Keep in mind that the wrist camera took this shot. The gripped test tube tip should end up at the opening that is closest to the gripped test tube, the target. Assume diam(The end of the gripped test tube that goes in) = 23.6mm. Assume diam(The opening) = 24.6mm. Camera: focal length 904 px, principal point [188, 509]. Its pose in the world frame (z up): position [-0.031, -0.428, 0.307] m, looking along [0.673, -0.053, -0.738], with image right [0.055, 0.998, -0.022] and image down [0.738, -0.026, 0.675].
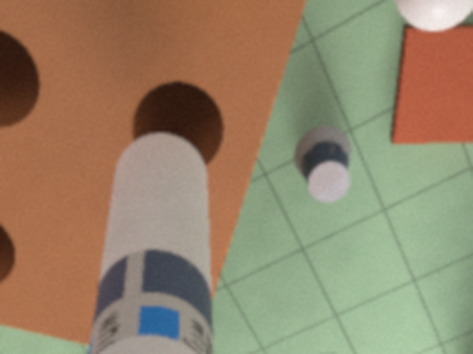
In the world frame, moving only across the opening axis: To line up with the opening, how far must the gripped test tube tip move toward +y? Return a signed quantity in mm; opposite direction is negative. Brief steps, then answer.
Move to the right ≈ 3.2 mm, along [0.16, 0.99, 0.00]
Move away from the viewer ≈ -6.8 mm, along [0.99, -0.16, 0.00]
y: 3.2 × 0.99 + -6.8 × -0.16 = 4.3 mm
So: 4.3
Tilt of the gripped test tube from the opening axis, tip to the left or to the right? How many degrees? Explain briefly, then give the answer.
Tip at [161, 178]
50 mm back along its center line: [156, 271]
If it were straight, that would be at [151, 271]
The difference has a component of 5.0 px to the right
At about 4.62 px/mm, that's 5.0 / 4.62 = 1.1 mm
Its rear end leans asin(1.1 / 50) = 1° that way, so its tip points to the left
So: 1° left
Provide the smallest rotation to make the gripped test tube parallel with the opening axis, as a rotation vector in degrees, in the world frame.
[1, 0, 0]
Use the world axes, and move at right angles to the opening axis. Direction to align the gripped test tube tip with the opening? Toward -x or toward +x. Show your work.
Move to the right ≈ 3.2 mm, along [0.16, 0.99, 0.00]
Move away from the viewer ≈ -6.8 mm, along [0.99, -0.16, 0.00]
x: 3.2 × 0.16 + -6.8 × 0.99 = -6.2 mm
So: -x
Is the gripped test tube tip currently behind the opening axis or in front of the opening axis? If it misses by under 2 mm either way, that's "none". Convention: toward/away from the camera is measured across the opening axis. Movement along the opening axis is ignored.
behind
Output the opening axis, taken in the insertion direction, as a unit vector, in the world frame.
[0.00, 0.00, -1.00]
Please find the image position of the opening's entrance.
[177, 129]
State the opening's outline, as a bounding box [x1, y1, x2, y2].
[132, 81, 223, 174]
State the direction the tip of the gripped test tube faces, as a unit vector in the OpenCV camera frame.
[0.00, -0.67, 0.74]
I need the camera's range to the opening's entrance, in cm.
26.1 cm
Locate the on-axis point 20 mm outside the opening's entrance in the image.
[175, 158]
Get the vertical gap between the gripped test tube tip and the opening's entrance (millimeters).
16.6
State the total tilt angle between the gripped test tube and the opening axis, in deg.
1
